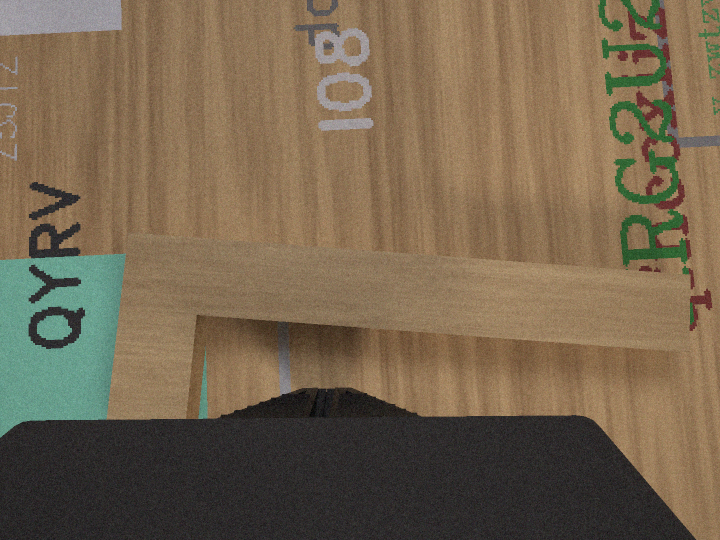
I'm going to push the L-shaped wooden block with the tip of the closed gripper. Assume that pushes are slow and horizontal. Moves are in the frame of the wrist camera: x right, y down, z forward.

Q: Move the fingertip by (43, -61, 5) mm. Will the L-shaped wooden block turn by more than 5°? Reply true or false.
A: true

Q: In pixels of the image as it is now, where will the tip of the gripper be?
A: (467, 194)

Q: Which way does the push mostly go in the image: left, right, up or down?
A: up

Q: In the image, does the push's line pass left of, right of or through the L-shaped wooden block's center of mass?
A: Right of it
